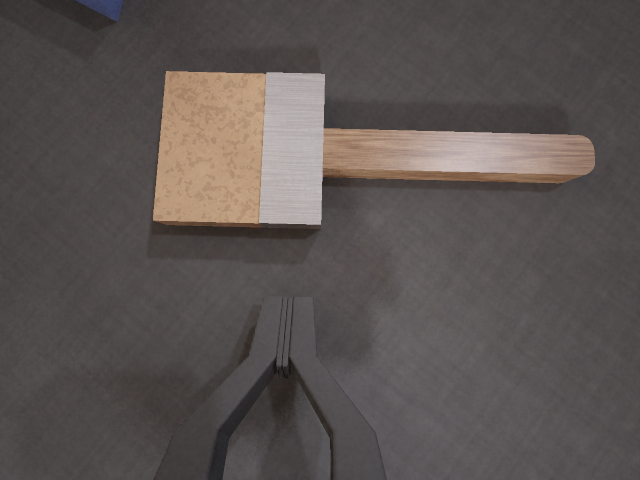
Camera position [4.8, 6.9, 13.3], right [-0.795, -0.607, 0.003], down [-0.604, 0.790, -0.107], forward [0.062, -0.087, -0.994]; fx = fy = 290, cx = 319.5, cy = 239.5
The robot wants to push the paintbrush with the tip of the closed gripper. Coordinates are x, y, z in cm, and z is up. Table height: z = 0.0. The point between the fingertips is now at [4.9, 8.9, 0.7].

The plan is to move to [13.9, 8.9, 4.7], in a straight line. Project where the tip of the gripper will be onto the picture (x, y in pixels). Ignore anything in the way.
[45, 141]

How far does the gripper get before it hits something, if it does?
All the way

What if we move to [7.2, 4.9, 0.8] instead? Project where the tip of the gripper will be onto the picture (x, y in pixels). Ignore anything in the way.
[302, 199]
